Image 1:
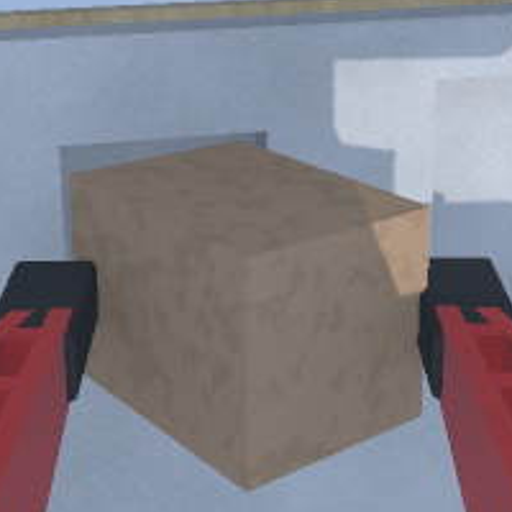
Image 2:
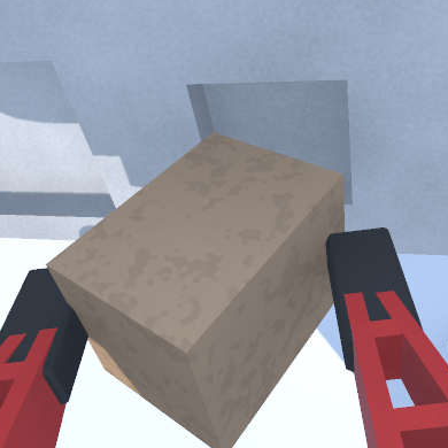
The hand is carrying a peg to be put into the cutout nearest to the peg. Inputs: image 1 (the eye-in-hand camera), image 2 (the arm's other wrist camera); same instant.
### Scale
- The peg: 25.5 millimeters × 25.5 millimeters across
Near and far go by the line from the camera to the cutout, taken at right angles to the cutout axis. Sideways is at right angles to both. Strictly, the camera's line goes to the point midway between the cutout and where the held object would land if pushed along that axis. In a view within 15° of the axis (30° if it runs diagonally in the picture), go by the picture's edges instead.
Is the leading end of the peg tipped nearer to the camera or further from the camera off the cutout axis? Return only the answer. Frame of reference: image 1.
Nearer
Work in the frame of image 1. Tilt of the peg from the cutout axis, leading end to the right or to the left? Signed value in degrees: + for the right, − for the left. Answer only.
-23
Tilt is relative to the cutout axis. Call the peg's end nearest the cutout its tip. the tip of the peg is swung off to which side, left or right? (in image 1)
left
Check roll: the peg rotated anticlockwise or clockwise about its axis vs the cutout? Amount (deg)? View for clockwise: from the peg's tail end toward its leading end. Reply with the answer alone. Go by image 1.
1° clockwise
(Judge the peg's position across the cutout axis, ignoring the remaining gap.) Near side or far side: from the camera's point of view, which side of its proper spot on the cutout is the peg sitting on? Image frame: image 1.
Near side
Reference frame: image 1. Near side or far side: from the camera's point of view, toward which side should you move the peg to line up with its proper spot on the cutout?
Far side
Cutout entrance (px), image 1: (168, 238)
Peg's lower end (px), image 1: (160, 250)
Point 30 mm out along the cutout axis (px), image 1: (208, 320)
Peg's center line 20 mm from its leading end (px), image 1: (256, 300)
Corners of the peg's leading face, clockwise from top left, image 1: (69, 174), (239, 139), (239, 317), (77, 369)
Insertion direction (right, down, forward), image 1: [-0.22, -0.23, 0.95]
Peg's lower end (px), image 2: (281, 210)
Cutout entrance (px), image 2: (274, 148)
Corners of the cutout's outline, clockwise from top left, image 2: (186, 84), (347, 79), (352, 204), (217, 201)
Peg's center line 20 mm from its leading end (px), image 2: (207, 288)
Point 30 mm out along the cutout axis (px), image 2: (241, 268)
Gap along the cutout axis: 13.8 mm
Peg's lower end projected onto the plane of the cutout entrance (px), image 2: (292, 161)
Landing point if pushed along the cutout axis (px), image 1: (146, 218)
